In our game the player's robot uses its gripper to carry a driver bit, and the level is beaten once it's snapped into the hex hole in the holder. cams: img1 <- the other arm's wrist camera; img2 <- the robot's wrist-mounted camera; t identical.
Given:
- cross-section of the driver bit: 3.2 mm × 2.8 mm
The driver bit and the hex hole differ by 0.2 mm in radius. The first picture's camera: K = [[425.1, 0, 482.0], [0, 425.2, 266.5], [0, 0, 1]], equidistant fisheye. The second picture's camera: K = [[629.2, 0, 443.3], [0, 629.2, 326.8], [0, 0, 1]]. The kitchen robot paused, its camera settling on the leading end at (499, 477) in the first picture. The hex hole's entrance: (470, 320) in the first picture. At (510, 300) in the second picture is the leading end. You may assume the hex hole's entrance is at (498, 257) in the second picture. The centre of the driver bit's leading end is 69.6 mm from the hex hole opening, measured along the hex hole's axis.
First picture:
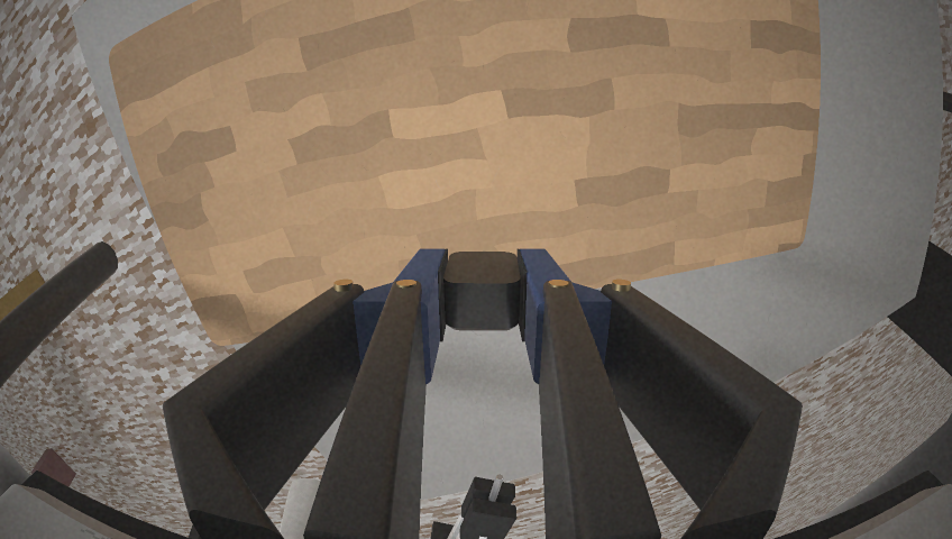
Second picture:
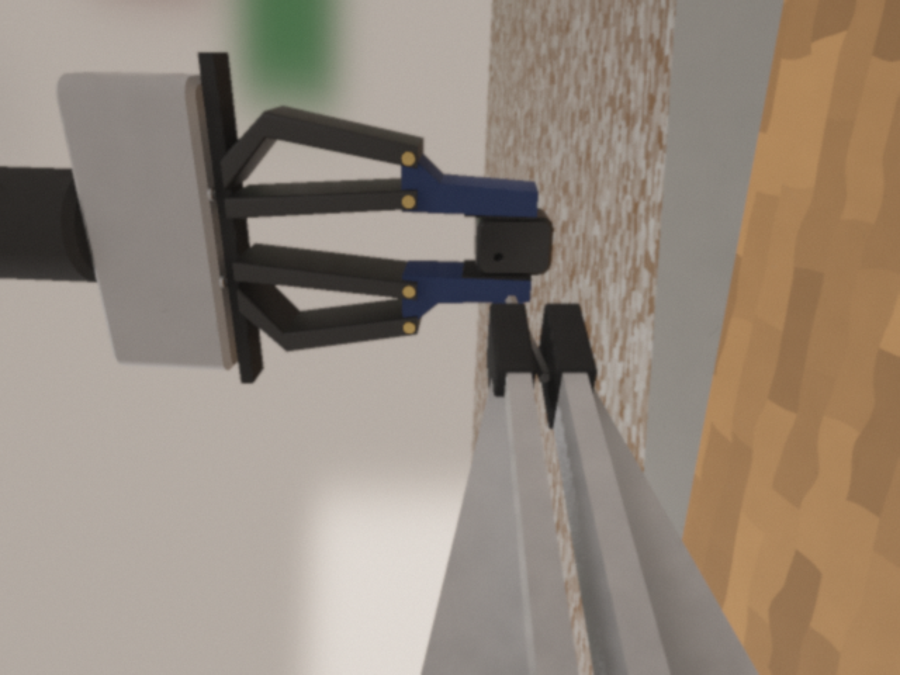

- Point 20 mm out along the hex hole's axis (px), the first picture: (471, 372)
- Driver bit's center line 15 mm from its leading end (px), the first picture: (493, 495)
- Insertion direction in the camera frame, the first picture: [0.00, -0.94, -0.35]
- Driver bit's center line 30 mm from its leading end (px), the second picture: (540, 367)
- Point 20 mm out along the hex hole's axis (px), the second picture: (503, 275)
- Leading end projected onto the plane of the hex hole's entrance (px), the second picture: (491, 229)
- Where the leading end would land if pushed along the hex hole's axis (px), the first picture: (504, 324)
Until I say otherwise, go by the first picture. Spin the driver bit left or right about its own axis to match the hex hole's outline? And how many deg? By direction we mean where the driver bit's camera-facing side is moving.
Can't tell exactly from this view: probably between 12° left and 27° right. I'd look again from closer, or from another side.
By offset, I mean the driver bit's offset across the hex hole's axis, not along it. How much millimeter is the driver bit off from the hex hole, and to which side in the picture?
10.6 mm to the right
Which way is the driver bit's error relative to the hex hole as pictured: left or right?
Right
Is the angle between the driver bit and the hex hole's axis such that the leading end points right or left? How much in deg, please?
Right, 9°
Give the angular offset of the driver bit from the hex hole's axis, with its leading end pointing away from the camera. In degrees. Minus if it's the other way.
-7
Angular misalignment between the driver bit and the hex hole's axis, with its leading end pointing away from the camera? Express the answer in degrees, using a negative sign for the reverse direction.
-7
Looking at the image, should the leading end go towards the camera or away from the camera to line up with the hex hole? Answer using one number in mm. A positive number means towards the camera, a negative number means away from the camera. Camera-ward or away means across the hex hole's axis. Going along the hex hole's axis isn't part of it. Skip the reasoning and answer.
-3.0
